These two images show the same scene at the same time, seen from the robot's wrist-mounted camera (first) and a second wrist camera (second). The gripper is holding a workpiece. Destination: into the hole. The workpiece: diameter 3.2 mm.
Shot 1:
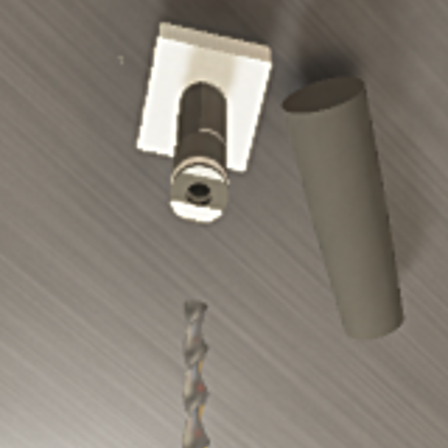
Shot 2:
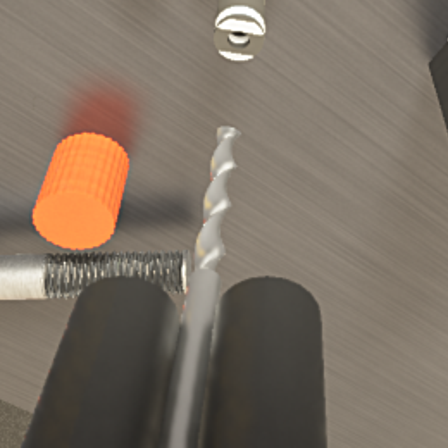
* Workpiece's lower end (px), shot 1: [196, 305]
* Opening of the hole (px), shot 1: [199, 195]
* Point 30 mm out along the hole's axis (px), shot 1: [194, 295]
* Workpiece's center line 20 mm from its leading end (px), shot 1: [196, 415]
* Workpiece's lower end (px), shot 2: [228, 131]
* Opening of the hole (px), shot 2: [238, 39]
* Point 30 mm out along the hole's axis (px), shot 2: [229, 168]
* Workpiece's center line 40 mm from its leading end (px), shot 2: [190, 376]
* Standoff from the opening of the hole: 27 mm
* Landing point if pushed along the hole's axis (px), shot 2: [237, 23]
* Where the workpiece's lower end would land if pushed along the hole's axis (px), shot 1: [199, 216]
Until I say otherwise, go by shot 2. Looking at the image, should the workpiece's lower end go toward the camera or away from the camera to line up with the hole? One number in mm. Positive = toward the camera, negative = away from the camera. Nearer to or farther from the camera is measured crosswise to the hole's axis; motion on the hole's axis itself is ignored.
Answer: -3
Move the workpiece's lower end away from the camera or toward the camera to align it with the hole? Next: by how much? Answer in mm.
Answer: Away, 3 mm
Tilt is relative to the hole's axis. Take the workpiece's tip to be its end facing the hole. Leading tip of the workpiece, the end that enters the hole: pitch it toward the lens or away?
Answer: Toward the lens
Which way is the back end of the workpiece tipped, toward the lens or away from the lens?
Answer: Toward the lens
